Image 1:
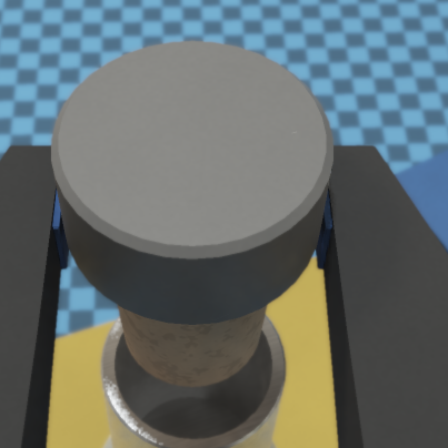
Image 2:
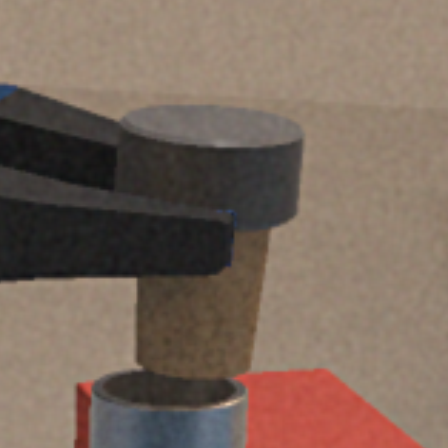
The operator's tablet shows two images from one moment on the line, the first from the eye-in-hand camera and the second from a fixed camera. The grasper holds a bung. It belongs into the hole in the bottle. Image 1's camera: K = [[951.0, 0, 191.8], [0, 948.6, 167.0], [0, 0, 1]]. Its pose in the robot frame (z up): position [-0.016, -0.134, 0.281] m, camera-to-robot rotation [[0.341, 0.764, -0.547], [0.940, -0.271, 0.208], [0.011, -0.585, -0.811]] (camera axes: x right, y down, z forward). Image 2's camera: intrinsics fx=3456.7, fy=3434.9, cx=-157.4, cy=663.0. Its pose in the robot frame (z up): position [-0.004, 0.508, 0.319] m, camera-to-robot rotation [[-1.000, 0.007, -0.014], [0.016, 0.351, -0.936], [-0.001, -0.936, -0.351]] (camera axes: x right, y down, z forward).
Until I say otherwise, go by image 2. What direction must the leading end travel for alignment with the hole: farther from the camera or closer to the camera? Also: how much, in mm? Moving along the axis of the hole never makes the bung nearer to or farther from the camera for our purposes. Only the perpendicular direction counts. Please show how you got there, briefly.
Image 2: leading end at (192, 363), hole at (169, 387)
Image 1: leading end at (192, 323), hole at (193, 362)
Let g be the gap along the axis, d the offset away from image 2's camera, and s the offset to the right in image 2
s ≈ 4.2 mm
In image 2 it looks 4.6 mm out along the axis: 0.96 g + 0.27 d = 4.6
In image 1 it looks -0.4 mm across the axis (right is positive): -0.97 d - 0.26 s = -0.4
Solving: g = 5.0 mm, d = -0.7 mm
=> 0.7 mm farther
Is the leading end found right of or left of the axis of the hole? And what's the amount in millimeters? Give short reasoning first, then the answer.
Leading end at (192, 363), hole at (169, 387)
Gap along the axis ≈ 5.0 mm
Pushed straight in, it lands at (192, 389)
Its miss has a component of 22.6 px right
Scale that way ≈ 5.4 px/mm
Offset = 22.6 / 5.4 = 4.2 mm
=> 4.2 mm right
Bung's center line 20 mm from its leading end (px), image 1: (192, 252)
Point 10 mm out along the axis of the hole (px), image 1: (194, 333)
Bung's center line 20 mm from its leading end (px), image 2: (201, 258)
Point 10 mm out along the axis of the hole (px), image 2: (171, 335)
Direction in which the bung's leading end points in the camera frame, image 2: [-0.04, 0.93, 0.35]
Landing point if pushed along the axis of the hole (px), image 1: (191, 337)
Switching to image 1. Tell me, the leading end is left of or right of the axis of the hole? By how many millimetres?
0.4 mm left
